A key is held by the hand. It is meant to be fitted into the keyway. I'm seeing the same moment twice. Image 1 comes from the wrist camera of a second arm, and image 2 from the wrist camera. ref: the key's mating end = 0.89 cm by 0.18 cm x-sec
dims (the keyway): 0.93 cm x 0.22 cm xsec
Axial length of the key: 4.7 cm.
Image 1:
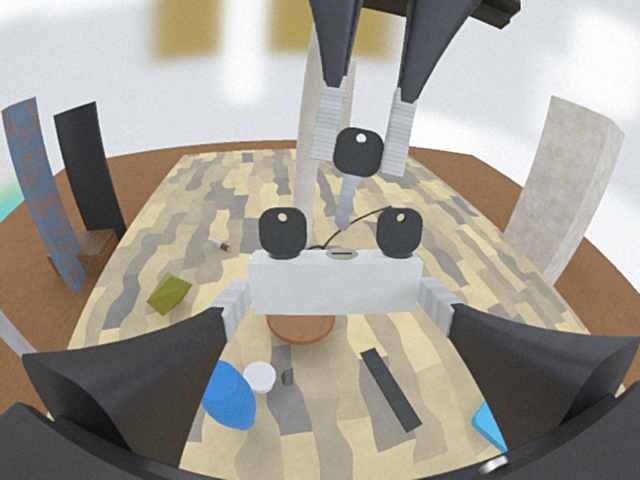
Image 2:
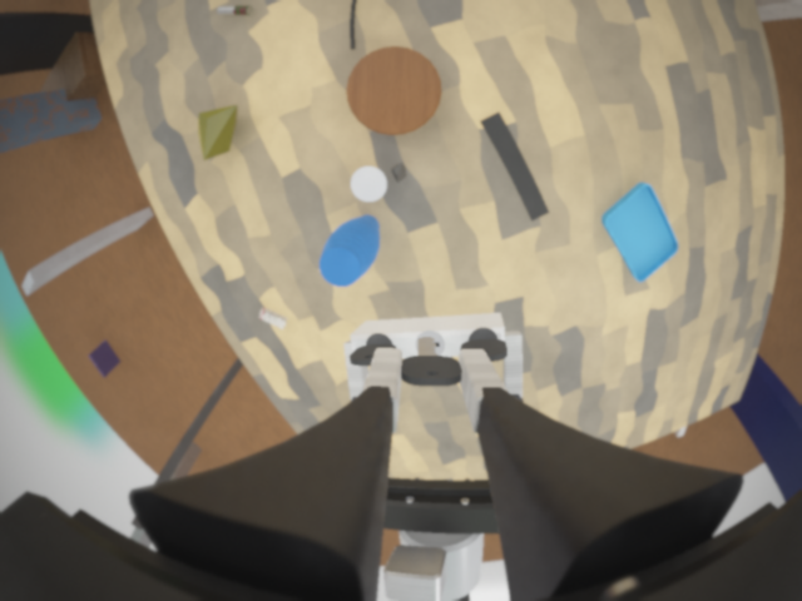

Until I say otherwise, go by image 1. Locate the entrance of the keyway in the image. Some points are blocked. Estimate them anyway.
(341, 253)
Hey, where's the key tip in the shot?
(342, 229)
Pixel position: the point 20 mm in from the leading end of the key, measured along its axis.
(351, 187)
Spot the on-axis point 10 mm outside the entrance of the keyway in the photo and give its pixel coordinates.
(342, 232)
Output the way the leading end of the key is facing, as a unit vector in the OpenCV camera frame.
[-0.18, 0.93, 0.32]
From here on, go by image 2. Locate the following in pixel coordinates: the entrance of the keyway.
(430, 344)
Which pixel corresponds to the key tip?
(427, 338)
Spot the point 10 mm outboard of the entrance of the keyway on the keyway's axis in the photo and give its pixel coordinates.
(427, 352)
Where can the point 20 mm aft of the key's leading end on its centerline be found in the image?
(429, 353)
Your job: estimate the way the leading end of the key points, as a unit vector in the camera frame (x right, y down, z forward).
[0.04, -0.19, 0.98]
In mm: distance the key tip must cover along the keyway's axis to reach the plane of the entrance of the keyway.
9.2 mm
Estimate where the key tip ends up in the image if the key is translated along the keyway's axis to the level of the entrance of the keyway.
(429, 332)
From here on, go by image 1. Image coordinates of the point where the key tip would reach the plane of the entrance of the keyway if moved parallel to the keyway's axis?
(341, 248)
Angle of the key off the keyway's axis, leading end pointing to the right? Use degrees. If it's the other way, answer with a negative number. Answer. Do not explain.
-10
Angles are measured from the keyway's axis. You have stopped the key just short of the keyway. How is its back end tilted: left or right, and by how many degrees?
Right, 10°
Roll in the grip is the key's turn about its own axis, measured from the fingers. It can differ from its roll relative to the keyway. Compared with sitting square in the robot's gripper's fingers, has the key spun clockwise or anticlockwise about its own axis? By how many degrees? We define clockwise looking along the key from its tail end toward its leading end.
0 degrees
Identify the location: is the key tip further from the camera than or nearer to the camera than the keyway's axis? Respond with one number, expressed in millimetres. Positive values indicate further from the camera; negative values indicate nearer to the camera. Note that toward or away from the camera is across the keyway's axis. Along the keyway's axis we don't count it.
6.5
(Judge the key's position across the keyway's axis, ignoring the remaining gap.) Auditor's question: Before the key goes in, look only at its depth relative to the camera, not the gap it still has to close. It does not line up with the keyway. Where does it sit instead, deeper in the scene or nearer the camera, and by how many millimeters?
Deeper in the scene, 6.5 mm
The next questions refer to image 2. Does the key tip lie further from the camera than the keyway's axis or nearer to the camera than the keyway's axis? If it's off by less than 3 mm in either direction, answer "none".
Nearer
